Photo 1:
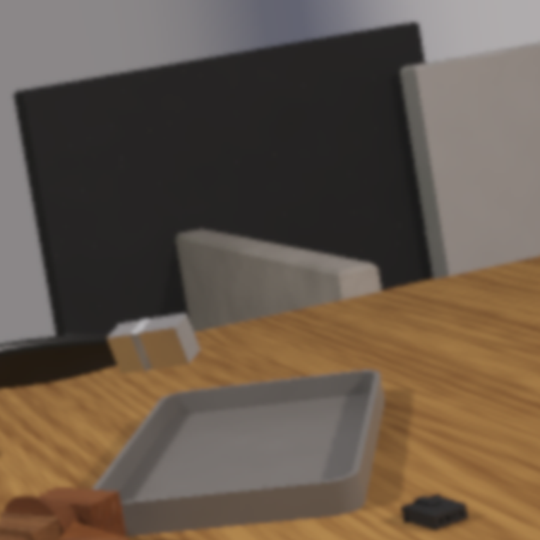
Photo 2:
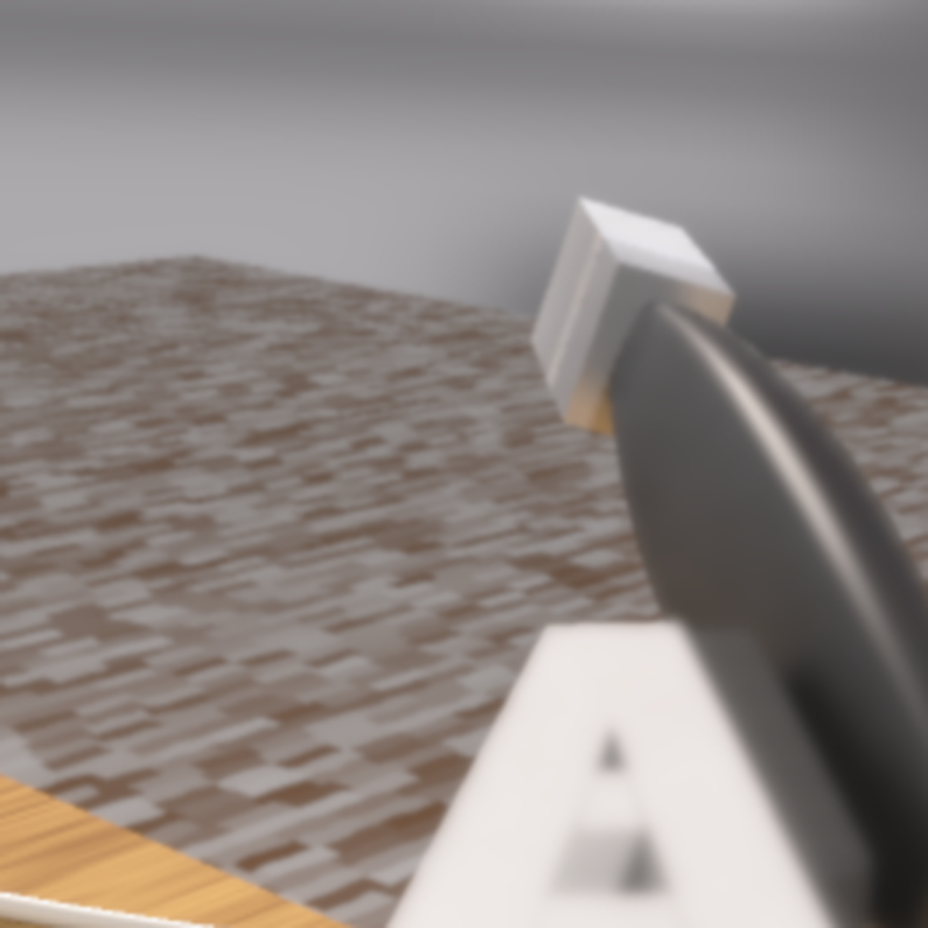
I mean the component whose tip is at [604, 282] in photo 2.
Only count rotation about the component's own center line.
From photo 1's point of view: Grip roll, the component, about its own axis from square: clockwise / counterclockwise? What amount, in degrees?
16.8° counterclockwise
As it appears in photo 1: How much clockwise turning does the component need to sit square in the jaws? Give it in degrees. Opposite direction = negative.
16.8
